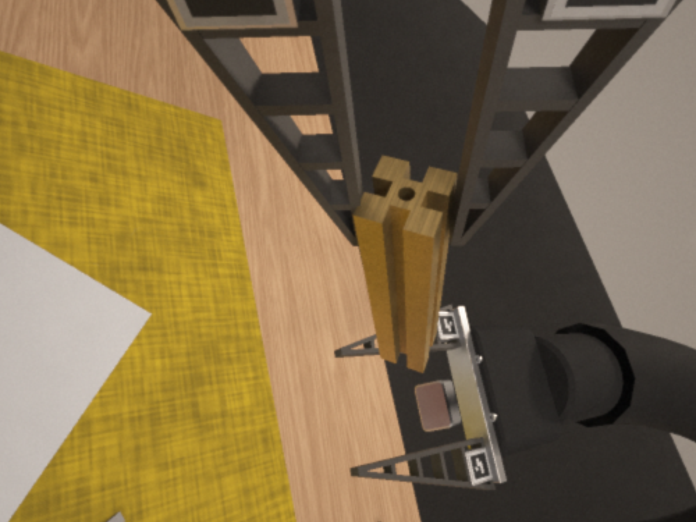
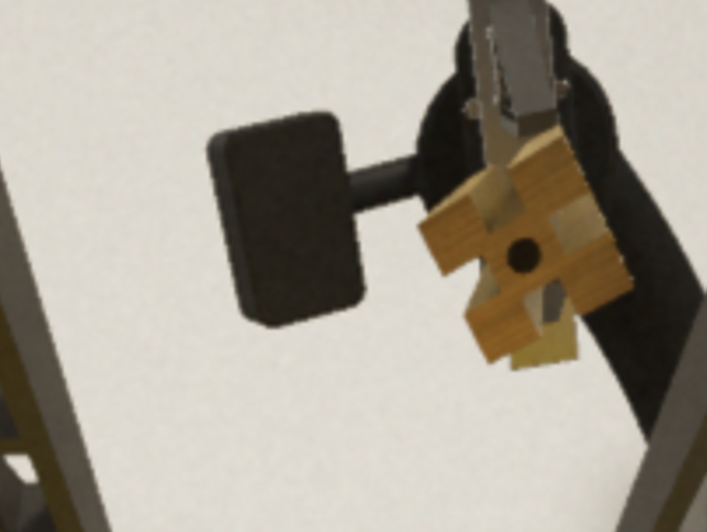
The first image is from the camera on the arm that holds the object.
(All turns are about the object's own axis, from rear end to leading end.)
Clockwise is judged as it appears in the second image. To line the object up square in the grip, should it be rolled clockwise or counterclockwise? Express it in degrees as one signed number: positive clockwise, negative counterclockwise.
20
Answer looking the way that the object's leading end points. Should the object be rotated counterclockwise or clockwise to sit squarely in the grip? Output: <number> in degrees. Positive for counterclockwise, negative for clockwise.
20
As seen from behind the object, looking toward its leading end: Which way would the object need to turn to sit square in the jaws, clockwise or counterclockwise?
Counterclockwise
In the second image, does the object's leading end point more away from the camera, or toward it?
Toward
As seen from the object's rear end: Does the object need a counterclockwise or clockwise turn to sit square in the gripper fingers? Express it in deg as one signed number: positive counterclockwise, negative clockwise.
20
